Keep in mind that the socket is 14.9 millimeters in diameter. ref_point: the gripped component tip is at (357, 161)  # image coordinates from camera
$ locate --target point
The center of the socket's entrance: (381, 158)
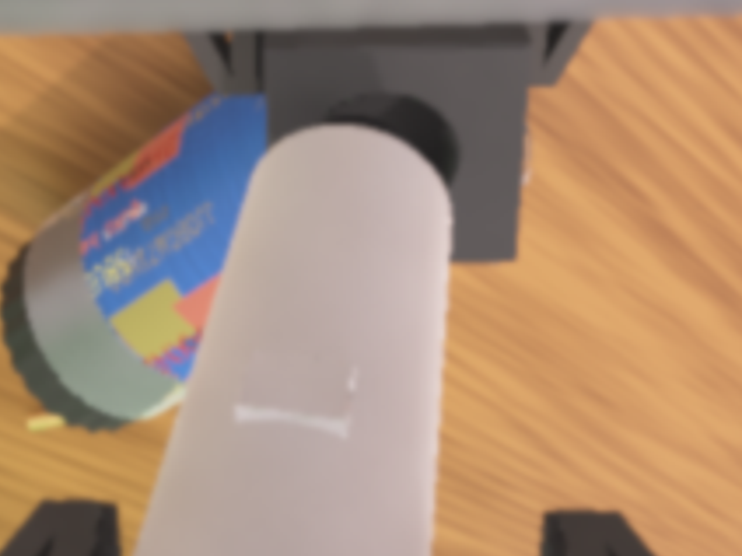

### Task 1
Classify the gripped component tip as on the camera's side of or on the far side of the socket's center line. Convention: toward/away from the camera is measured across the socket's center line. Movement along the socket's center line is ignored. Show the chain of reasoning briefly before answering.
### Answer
Tip at (357, 161), socket at (381, 158)
Gap along the axis ≈ 3.4 mm
Pushed straight in, it lands at (354, 140)
Its miss has a component of 21.6 px towards the camera
Scale that way ≈ 8.27 px/mm
Offset = 21.6 / 8.27 = 2.6 mm
Answer: camera's side
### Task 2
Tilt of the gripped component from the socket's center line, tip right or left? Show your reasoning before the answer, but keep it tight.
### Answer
Tip at (357, 161)
30 mm back along its center line: (310, 415)
If it were straight, that would be at (389, 417)
The difference has a component of 78.2 px left
At about 13.67 px/mm, that's 78.2 / 13.67 = 5.7 mm
Its tail end leans asin(5.7 / 30) = 11° that way, so its tip points right
Answer: right
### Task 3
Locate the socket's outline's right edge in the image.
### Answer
(455, 148)
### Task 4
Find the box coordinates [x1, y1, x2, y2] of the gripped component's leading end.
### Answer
[302, 114, 413, 207]
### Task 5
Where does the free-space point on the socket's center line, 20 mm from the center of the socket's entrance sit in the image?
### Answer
(404, 305)
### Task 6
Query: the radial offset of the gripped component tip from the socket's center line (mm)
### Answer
3.6
